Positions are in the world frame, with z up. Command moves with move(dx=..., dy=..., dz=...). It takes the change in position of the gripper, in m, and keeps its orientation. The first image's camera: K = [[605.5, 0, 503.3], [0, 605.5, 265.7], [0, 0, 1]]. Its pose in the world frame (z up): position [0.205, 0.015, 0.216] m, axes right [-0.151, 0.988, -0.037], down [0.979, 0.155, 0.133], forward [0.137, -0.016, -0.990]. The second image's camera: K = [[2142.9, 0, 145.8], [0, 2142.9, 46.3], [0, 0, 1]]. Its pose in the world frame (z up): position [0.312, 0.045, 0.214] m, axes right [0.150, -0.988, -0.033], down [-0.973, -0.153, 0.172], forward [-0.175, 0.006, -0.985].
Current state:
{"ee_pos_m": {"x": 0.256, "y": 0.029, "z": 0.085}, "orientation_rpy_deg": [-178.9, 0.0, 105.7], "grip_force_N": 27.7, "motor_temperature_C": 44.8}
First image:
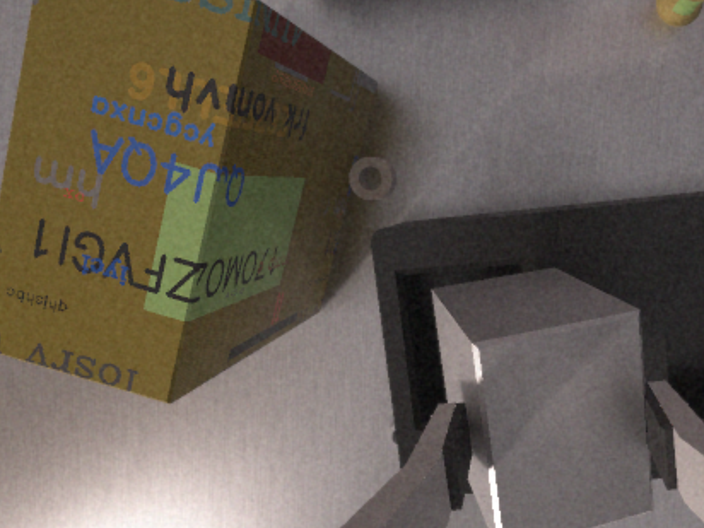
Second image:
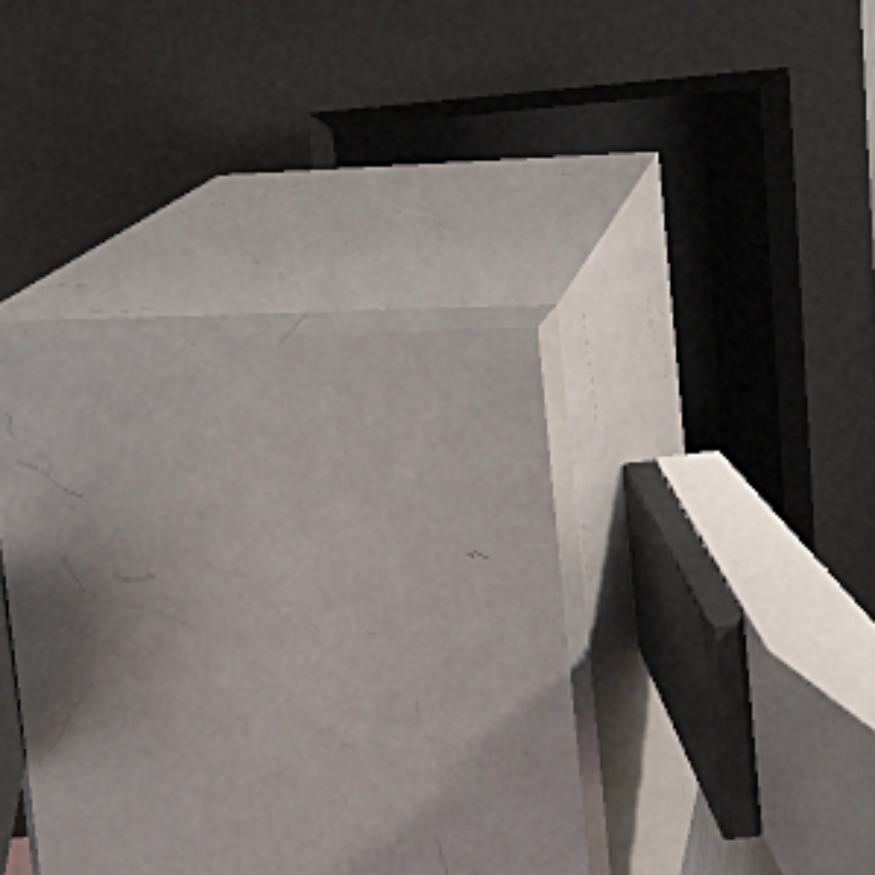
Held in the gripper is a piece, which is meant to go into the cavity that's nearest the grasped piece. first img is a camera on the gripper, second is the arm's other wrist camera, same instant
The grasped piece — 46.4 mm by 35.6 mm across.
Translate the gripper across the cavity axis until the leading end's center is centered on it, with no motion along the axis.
move(dx=0.003, dy=-0.011, dz=0.000)
